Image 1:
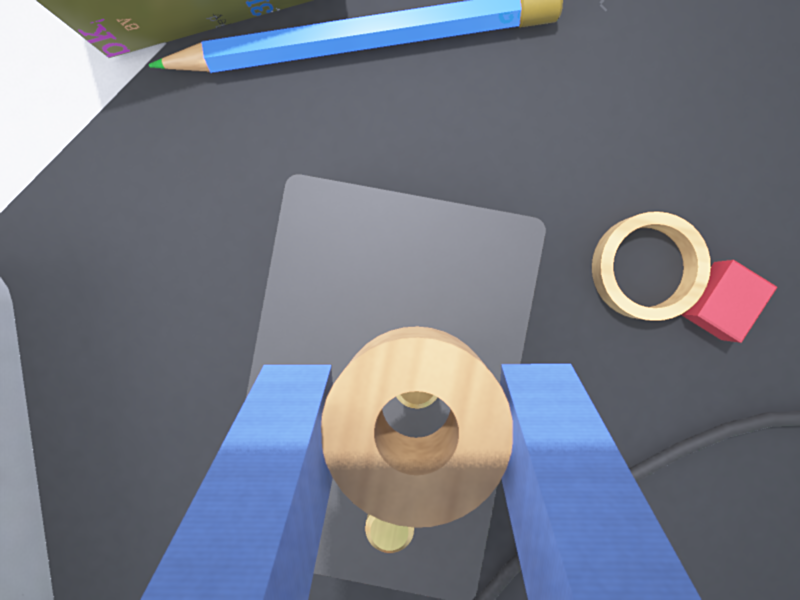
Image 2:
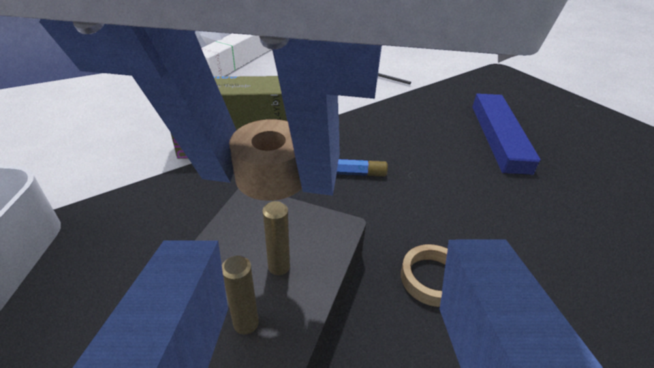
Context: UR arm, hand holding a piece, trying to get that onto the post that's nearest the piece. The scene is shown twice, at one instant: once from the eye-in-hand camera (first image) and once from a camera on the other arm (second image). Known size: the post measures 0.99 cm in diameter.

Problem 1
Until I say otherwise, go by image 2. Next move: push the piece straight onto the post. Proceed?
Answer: Yes. It's lined up and straight, so guide it straight on.
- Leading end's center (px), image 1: [416, 403]
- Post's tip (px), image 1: [417, 385]
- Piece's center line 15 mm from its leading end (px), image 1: [416, 431]
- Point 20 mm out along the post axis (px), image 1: [418, 408]
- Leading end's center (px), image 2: [271, 176]
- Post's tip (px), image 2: [275, 207]
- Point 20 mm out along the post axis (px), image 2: [272, 167]
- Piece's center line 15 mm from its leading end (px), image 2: [268, 142]
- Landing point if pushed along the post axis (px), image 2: [274, 208]
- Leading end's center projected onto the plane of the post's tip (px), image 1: [415, 386]
